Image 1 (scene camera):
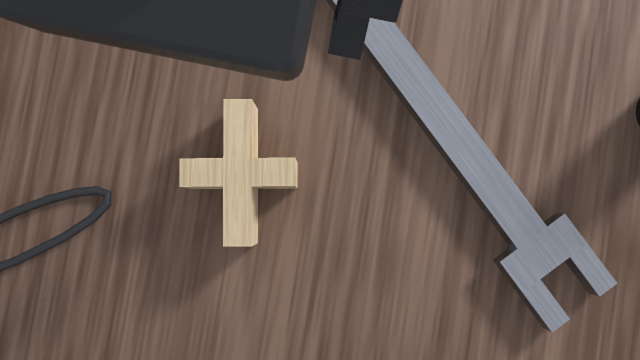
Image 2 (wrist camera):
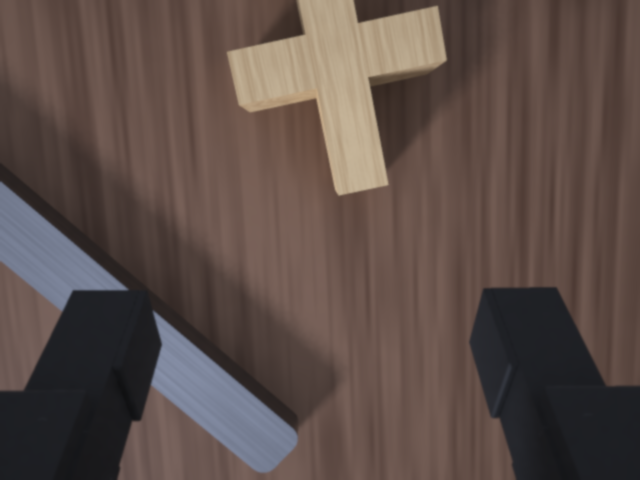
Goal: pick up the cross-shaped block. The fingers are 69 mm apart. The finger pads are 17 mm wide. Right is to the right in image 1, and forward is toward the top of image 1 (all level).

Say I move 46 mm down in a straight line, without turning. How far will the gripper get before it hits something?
All the way
